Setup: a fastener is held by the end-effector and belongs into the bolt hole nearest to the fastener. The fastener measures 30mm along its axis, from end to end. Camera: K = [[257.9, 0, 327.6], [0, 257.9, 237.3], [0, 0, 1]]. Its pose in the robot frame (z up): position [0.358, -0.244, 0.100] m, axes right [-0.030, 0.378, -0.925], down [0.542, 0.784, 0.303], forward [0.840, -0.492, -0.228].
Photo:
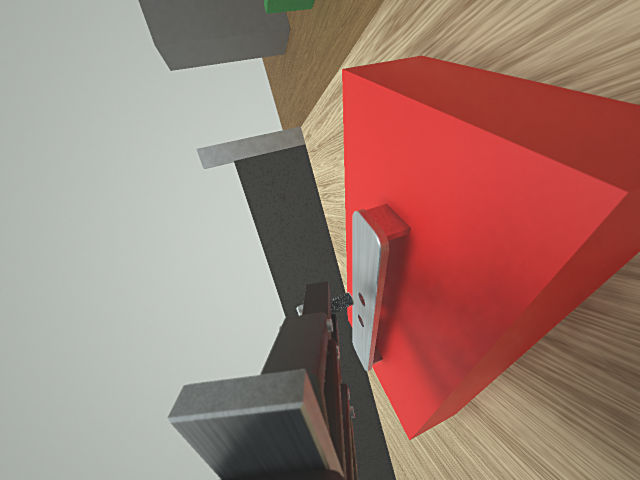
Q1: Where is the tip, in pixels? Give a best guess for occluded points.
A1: (351, 298)
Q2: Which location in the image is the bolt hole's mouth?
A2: (361, 299)
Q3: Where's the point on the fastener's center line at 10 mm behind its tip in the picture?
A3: (335, 305)
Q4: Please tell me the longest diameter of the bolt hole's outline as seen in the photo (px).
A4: 15 px
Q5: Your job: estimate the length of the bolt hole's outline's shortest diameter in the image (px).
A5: 4 px
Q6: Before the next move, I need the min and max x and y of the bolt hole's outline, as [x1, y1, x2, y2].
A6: [358, 292, 365, 306]
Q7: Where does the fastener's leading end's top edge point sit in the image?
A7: (348, 291)
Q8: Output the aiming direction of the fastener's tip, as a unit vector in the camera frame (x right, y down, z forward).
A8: [0.91, -0.36, 0.20]
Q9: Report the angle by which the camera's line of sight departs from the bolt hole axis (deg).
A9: 75°
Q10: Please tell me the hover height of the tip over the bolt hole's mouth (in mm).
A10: 6.1 mm
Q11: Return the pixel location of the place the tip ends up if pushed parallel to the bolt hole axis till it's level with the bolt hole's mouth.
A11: (361, 294)
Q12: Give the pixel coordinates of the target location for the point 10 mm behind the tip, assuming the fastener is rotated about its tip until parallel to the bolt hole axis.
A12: (334, 304)
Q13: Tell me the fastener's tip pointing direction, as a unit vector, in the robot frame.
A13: [-0.05, -0.03, -1.00]
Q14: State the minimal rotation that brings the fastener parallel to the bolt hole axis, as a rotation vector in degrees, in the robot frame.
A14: [2, -3, 0]
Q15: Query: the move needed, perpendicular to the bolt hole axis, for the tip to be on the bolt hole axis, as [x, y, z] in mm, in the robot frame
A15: [3.1, 2.1, 0.0]
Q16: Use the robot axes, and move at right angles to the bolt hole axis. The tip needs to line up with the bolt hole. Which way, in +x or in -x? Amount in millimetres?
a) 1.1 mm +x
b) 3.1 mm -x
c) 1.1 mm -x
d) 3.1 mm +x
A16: d
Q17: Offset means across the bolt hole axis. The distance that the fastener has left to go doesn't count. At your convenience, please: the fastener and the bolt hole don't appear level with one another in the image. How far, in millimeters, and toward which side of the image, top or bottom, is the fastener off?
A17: Toward the top, 2.8 mm
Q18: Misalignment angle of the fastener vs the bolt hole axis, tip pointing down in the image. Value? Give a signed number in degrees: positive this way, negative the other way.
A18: -3
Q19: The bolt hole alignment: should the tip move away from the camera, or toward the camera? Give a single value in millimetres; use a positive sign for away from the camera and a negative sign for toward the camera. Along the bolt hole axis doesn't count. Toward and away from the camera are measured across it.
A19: 2.5
